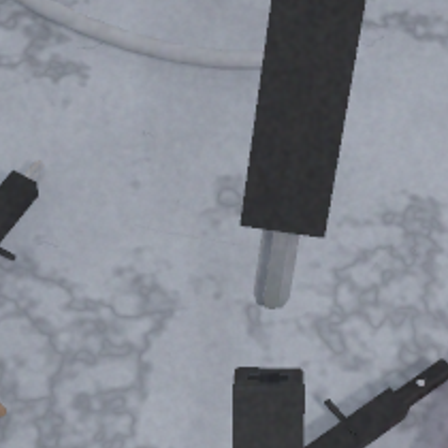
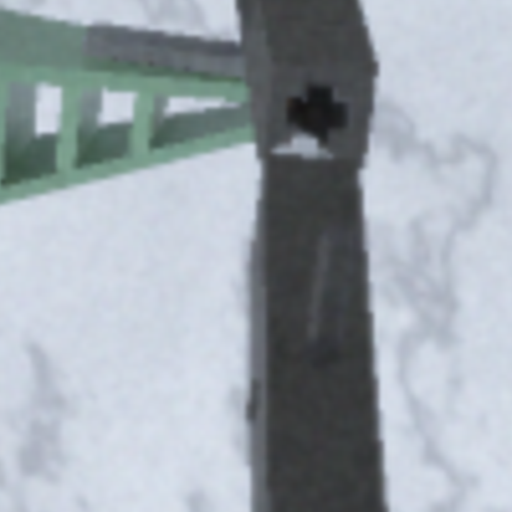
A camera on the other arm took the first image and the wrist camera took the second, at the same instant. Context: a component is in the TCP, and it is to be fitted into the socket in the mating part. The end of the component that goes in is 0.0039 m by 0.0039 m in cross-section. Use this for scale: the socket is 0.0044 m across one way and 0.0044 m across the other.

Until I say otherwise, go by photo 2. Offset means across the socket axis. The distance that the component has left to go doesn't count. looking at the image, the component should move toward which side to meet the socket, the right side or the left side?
the right side

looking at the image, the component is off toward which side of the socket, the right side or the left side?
the left side

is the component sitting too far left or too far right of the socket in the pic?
too far left

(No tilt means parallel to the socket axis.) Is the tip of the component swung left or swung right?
It's swung right.

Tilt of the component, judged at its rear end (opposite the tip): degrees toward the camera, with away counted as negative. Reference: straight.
-7°

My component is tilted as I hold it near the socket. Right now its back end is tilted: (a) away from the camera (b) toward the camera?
a
